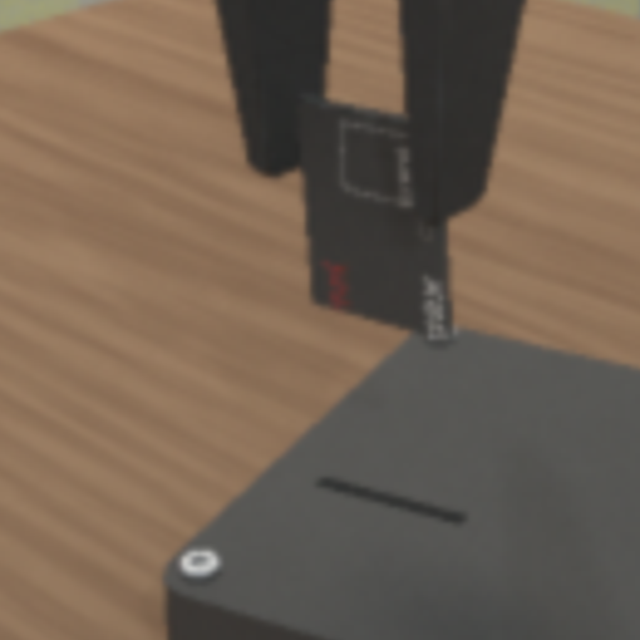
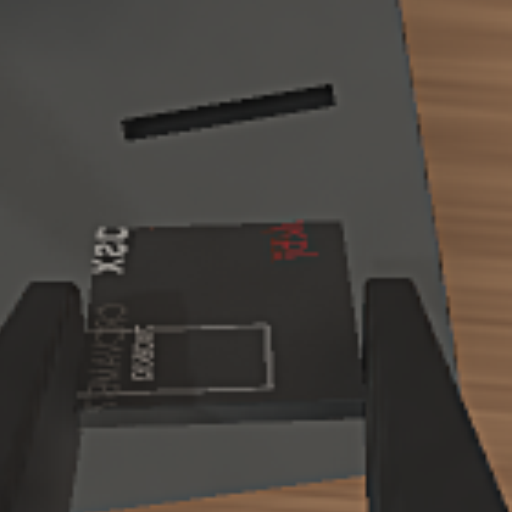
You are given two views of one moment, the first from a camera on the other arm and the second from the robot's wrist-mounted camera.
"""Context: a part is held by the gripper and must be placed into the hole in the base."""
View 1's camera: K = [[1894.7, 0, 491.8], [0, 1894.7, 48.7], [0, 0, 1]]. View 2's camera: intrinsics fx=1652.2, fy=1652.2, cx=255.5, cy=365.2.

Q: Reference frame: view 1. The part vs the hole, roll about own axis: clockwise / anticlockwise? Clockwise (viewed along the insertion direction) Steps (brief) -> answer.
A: Across its leading end, its midline runs from [316, 302] to [449, 339]
Matched to the hole, that would run from [308, 307] to [456, 333]
So it's rolled about 10° clockwise
So: Clockwise
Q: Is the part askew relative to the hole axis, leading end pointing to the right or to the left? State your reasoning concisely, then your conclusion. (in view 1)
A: Leading end at [381, 320]
30 mm back along its center line: [367, 123]
If it were straight, that would be at [379, 125]
The difference has a component of 11.1 px to the left
At about 7.26 px/mm, that's 11.1 / 7.26 = 1.5 mm
Its back end leans asin(1.5 / 30) = 3° that way, so its leading end points to the right
So: Right
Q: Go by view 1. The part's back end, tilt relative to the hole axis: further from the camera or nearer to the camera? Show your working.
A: Leading end at [381, 320]
30 mm back along its center line: [367, 123]
If it were straight, that would be at [379, 125]
The difference has a component of 2.2 px further from the camera
At about 2.67 px/mm, that's 2.2 / 2.67 = 0.8 mm
Its back end leans asin(0.8 / 30) = 2° that way, so its leading end points nearer to the camera
So: Further
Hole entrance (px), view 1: [390, 500]
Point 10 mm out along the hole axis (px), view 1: [389, 441]
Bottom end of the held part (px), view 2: [220, 233]
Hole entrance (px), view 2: [227, 113]
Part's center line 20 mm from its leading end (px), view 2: [221, 338]
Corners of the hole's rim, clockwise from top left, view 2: [120, 120], [331, 84], [335, 105], [125, 141]
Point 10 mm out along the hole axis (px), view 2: [223, 151]
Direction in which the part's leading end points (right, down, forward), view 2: [-0.02, -0.54, 0.84]
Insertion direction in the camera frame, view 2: [0.04, -0.55, 0.84]
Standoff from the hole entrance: 29.8 mm
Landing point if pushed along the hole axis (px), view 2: [234, 107]
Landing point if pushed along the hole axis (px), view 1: [383, 500]
